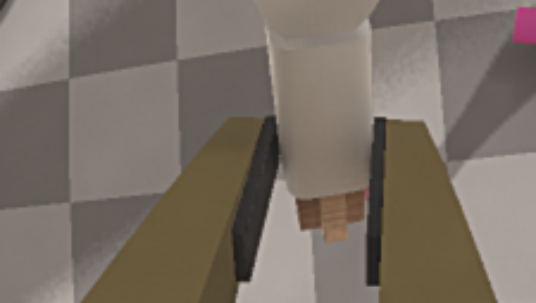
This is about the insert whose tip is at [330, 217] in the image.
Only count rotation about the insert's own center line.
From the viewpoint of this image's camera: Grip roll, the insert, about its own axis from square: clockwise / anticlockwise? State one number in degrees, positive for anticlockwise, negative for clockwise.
+14

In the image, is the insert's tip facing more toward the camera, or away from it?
away

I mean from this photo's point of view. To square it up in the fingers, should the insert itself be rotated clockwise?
yes

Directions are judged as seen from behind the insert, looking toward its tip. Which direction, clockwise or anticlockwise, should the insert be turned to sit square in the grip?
clockwise
